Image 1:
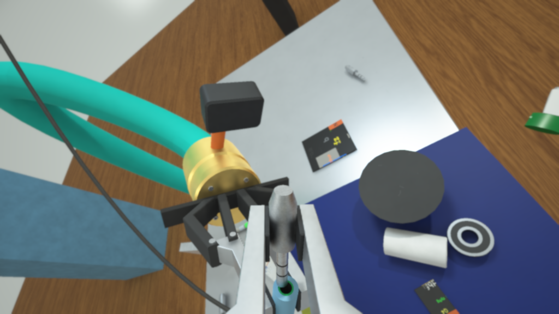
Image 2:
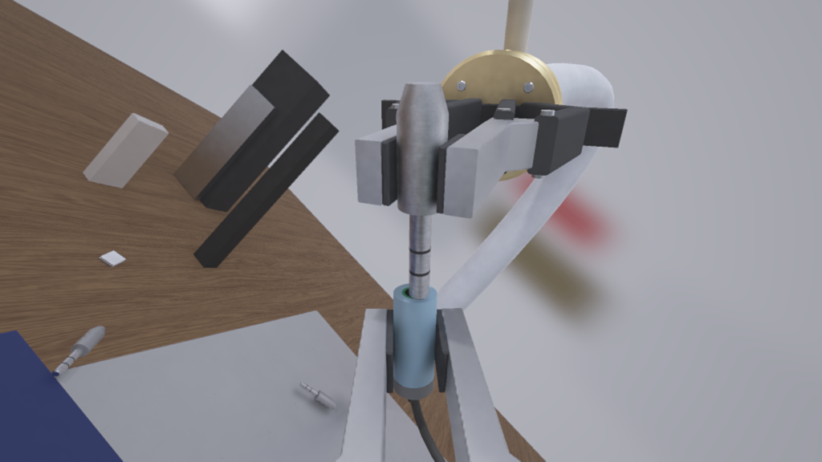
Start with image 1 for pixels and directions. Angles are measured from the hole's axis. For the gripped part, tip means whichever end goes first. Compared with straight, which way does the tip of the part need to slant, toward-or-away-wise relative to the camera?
Away from the camera
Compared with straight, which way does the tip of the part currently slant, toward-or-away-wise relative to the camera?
Toward the camera
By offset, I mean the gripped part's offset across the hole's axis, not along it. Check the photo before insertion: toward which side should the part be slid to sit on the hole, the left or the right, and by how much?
The right, 2.5 mm
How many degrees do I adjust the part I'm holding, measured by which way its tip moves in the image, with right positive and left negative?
-4°
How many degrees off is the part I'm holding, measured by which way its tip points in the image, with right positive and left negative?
4°
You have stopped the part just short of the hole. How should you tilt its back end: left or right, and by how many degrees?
Right, 4°
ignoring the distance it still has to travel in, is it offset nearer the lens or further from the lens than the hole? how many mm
further from the lens, 1.8 mm
